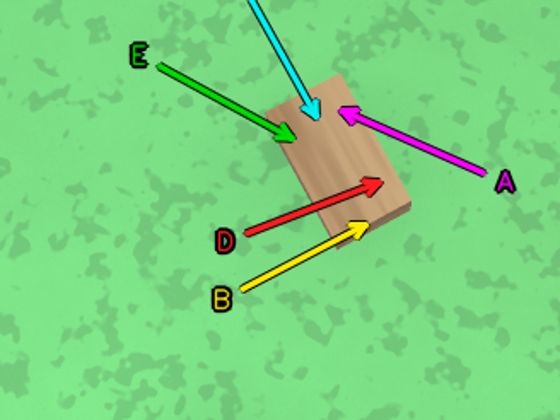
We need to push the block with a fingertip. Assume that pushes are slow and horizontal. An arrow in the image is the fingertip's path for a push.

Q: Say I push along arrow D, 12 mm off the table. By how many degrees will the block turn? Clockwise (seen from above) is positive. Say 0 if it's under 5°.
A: -46
